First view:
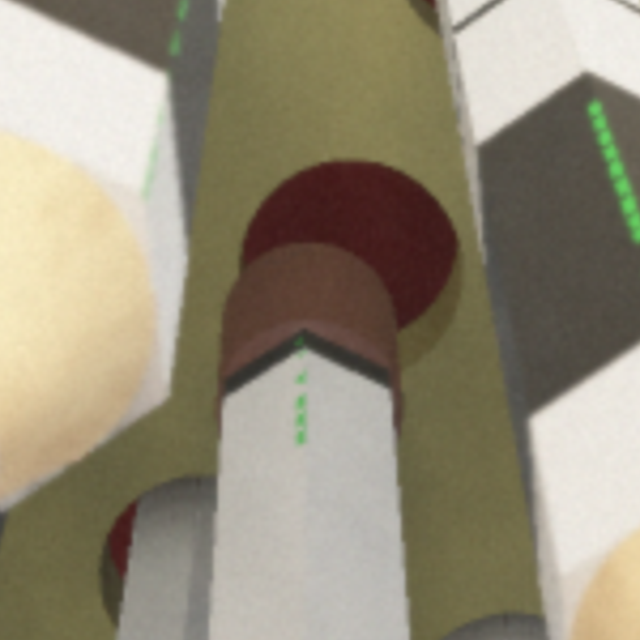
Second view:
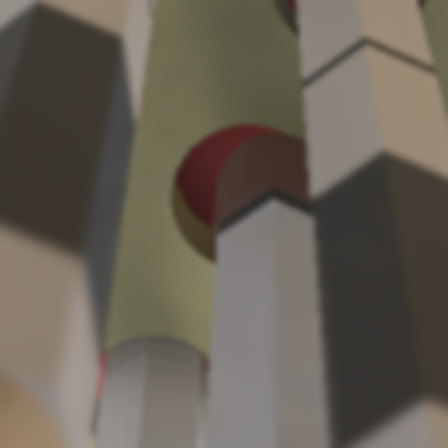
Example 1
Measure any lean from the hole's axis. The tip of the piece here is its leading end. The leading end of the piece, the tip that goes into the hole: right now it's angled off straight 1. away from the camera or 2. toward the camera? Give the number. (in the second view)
1
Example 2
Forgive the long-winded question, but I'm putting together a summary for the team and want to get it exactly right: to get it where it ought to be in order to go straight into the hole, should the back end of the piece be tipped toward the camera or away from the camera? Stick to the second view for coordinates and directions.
Away
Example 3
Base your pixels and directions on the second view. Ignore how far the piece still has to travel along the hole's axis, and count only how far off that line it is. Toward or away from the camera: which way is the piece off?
Toward the camera
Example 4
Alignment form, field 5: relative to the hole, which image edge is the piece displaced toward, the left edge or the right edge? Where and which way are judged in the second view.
Right edge
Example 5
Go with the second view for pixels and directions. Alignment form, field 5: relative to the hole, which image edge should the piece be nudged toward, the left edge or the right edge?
Left edge
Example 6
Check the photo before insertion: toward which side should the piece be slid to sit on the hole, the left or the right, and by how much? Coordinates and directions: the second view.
The left, 2.0 mm
